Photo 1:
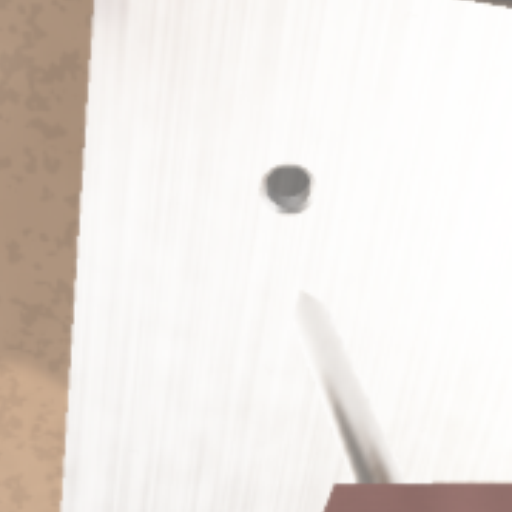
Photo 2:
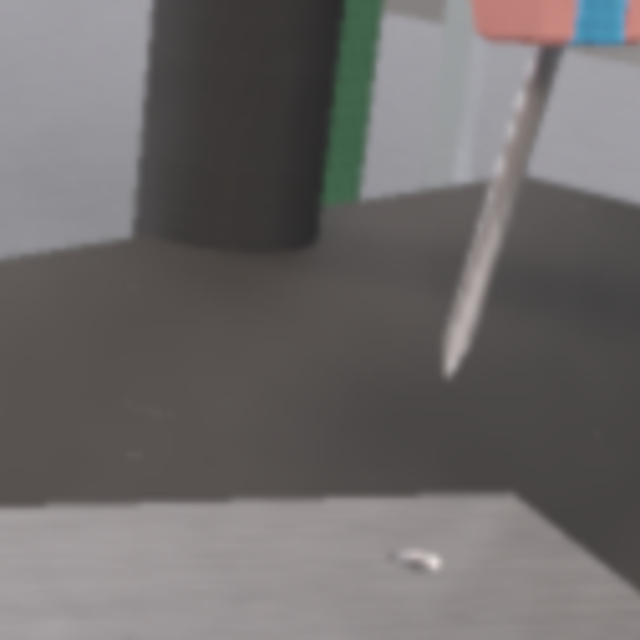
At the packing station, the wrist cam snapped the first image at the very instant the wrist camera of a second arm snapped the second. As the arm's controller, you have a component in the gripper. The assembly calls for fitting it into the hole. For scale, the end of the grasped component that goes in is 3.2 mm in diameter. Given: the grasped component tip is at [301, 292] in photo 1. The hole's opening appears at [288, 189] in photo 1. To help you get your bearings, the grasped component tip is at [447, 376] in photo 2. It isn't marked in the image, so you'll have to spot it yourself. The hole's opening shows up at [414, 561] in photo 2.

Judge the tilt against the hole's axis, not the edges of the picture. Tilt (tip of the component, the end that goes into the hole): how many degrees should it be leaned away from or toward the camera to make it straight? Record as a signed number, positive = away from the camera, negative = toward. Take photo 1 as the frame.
-4.6°

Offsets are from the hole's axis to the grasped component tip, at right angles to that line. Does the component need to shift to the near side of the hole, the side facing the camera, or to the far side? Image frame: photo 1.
far
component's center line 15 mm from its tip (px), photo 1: [336, 378]
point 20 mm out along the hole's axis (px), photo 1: [295, 286]
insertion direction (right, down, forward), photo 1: [-0.14, -0.51, 0.85]
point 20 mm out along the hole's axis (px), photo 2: [437, 393]
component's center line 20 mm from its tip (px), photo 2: [499, 206]
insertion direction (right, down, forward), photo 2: [-0.09, 0.93, 0.36]
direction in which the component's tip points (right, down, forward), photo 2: [-0.23, 0.87, 0.43]
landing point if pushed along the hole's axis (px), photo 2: [421, 561]
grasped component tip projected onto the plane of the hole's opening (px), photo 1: [292, 183]
